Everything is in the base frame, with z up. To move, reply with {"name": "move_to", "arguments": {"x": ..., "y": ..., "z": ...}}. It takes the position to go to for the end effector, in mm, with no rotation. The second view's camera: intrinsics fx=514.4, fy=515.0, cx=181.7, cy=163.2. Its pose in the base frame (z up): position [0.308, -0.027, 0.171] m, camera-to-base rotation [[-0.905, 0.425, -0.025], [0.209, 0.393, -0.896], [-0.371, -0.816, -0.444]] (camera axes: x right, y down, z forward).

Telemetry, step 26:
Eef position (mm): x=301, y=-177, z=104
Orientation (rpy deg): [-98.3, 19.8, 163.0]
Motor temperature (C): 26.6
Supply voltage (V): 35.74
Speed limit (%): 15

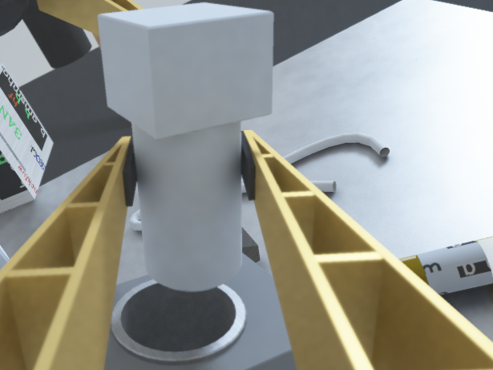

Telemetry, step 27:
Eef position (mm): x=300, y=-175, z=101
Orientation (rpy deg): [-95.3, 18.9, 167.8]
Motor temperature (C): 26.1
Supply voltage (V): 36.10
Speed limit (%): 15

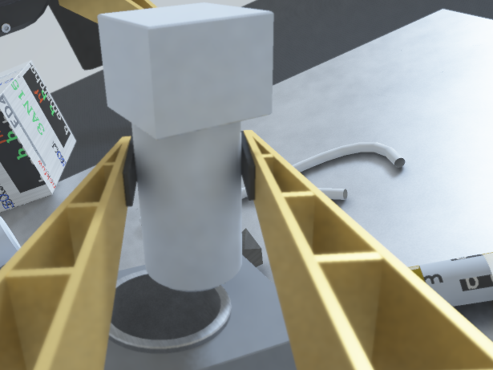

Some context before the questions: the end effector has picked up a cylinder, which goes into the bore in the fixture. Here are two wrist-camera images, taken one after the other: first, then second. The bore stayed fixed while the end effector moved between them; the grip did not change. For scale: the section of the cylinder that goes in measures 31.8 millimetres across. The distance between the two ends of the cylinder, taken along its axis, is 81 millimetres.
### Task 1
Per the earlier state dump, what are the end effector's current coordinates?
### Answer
x=300, y=-175, z=101
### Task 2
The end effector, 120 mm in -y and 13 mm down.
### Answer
{"name": "move_to", "arguments": {"x": 300, "y": -295, "z": 88}}
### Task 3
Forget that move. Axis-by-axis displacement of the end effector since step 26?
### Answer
x=-1, y=2, z=-3
